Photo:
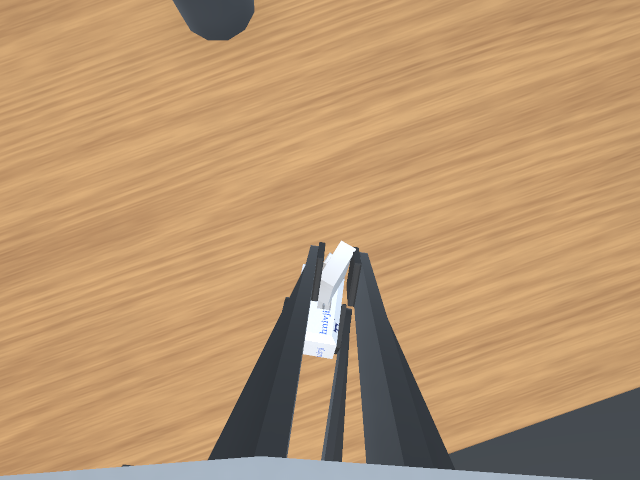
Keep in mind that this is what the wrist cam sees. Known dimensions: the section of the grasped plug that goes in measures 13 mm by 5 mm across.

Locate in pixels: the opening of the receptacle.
(325, 294)

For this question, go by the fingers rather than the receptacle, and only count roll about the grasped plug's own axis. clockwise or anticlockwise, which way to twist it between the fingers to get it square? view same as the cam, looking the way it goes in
anticlockwise

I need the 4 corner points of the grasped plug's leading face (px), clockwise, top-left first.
(333, 270), (344, 277), (327, 305), (315, 298)

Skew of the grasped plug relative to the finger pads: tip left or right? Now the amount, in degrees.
0°

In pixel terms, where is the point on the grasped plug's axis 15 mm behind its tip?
(333, 275)

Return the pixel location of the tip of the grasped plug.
(330, 287)

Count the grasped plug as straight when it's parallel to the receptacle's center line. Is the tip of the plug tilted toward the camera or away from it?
away

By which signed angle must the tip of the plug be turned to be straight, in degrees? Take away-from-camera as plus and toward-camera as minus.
-15°

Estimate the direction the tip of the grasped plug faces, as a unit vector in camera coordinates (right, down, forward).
[-0.05, 0.38, 0.92]

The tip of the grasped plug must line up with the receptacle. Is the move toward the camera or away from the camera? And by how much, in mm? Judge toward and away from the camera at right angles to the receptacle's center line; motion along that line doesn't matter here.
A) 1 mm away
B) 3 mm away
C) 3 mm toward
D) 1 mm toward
B

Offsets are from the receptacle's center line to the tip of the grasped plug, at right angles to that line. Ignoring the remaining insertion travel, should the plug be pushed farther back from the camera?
Yes.

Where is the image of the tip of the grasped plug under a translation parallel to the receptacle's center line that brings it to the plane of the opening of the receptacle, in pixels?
(327, 302)

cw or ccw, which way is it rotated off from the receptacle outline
cw

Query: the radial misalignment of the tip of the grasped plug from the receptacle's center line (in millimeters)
4
